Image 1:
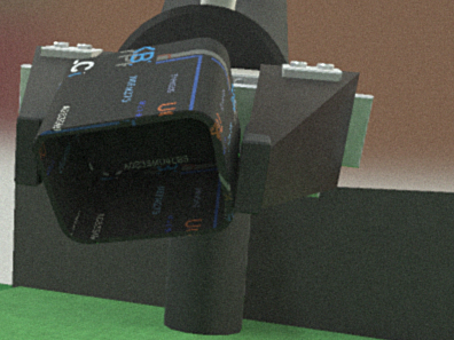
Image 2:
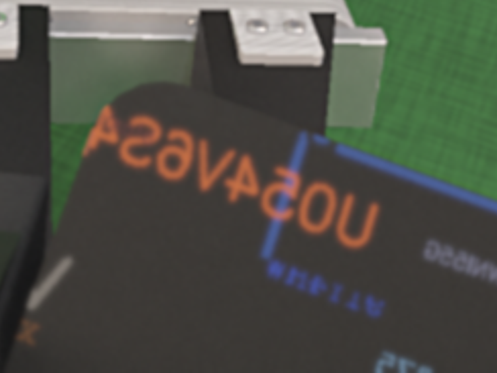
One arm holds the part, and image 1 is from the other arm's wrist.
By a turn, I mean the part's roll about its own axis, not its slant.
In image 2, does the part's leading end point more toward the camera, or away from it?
away
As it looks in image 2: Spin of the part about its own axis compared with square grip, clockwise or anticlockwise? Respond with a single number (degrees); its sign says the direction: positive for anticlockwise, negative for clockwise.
-14
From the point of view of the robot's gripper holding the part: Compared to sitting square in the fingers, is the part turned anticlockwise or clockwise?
clockwise
